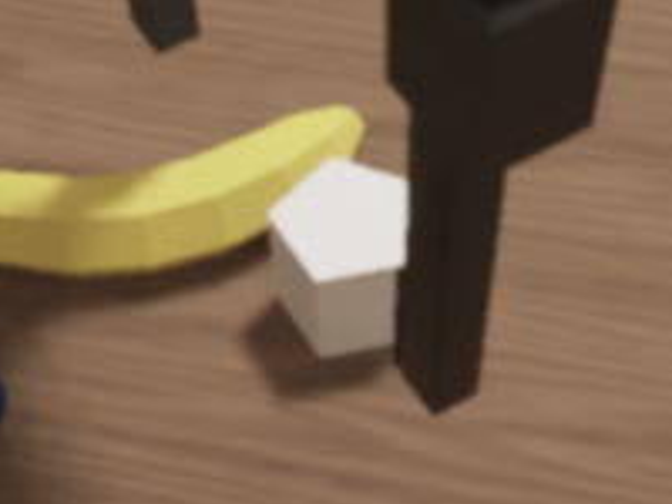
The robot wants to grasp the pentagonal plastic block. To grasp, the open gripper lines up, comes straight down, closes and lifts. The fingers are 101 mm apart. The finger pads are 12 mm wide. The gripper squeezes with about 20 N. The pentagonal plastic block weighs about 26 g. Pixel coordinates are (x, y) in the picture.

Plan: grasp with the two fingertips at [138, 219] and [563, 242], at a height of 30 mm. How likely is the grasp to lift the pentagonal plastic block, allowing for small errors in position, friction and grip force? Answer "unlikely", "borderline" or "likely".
borderline
